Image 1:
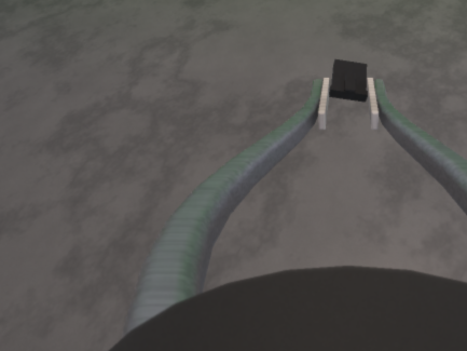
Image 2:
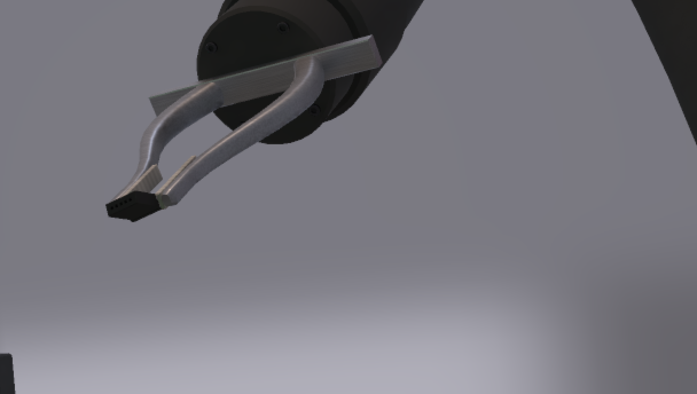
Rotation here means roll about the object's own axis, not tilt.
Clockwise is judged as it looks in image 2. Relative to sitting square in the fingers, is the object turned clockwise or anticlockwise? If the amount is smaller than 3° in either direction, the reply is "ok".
Anticlockwise
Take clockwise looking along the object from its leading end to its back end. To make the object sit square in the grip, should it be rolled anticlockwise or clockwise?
Clockwise
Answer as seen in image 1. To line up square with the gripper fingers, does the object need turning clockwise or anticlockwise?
Anticlockwise
